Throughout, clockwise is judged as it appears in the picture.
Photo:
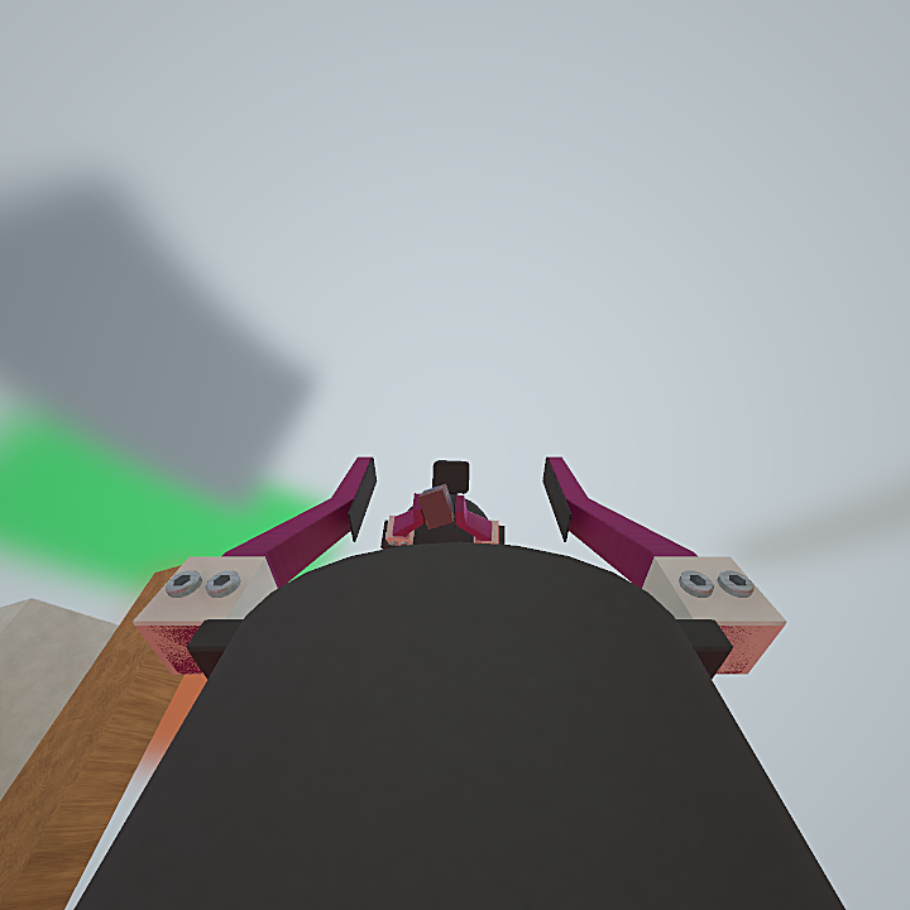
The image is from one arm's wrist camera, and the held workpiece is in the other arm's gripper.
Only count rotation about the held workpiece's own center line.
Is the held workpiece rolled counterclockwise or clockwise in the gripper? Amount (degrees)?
counterclockwise, 20.0 deg
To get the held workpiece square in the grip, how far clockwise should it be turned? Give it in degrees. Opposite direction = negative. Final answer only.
+20.0
